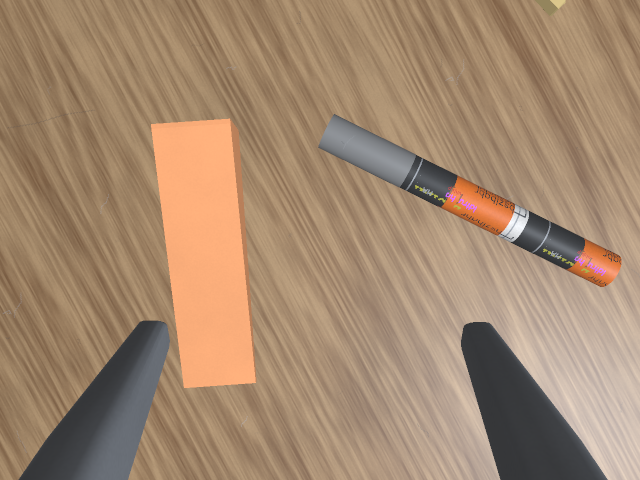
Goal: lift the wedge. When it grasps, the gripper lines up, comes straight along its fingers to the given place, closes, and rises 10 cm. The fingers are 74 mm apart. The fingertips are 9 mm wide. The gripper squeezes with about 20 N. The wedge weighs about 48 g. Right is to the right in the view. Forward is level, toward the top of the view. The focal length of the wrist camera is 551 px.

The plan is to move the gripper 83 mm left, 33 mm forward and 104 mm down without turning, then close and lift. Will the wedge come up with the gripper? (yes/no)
no

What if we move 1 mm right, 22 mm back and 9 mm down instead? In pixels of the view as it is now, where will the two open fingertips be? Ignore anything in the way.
(180, 409) and (455, 410)

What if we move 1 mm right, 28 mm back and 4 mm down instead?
(175, 437) and (459, 438)

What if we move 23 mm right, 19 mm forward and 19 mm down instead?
(268, 254) and (526, 256)

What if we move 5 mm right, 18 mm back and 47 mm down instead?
(222, 362) and (441, 363)

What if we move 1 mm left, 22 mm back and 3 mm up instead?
(160, 424) and (460, 425)

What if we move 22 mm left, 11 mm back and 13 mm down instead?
(103, 366) and (371, 367)
